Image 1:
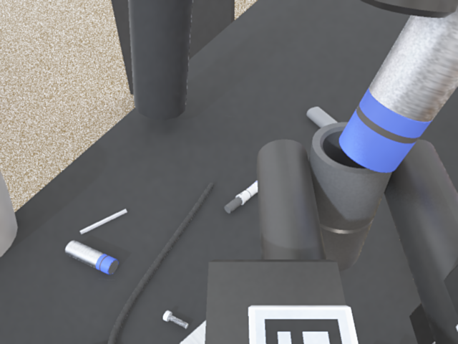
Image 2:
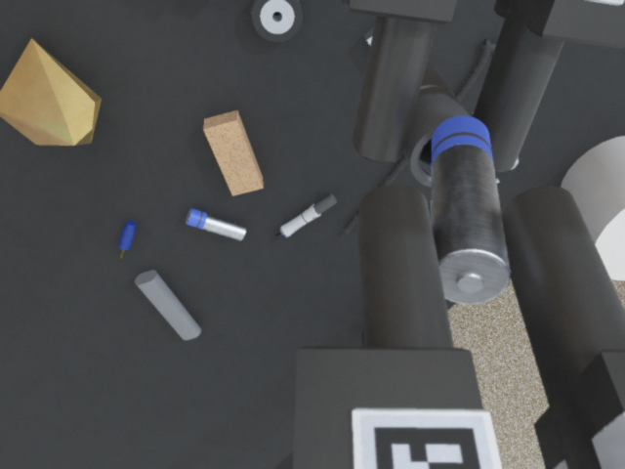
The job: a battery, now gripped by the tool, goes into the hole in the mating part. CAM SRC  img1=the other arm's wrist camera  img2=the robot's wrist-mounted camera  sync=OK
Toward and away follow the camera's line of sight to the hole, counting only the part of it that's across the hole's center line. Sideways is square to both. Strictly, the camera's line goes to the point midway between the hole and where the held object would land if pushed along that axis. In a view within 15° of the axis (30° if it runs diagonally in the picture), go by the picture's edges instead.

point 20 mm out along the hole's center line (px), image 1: (374, 73)
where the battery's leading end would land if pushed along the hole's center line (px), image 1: (363, 164)
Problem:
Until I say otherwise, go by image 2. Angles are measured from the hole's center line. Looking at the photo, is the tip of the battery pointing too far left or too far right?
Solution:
It's pointing too far right.
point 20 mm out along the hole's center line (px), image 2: (474, 201)
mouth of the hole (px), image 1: (354, 146)
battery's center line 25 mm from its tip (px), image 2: (464, 198)
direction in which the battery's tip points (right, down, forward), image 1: [-0.29, 0.74, 0.61]
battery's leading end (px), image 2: (460, 140)
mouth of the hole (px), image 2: (448, 156)
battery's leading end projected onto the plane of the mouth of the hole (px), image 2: (455, 133)
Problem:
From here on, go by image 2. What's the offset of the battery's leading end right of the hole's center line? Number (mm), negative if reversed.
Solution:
4.7
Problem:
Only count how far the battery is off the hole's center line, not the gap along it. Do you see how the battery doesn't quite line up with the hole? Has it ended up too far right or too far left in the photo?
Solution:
It's ended up too far right.
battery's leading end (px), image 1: (366, 153)
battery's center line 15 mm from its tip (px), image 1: (403, 97)
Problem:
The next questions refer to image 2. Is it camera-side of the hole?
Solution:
Yes.
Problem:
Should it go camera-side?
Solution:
No.
